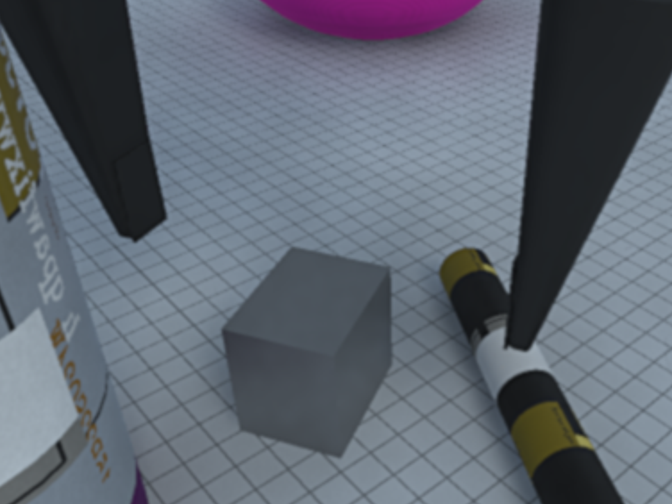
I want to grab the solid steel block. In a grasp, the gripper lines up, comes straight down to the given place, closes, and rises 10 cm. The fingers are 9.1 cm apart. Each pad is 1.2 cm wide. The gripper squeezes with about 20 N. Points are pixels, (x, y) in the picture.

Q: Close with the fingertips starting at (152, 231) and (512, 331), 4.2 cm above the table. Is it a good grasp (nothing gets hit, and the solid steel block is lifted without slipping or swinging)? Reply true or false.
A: false
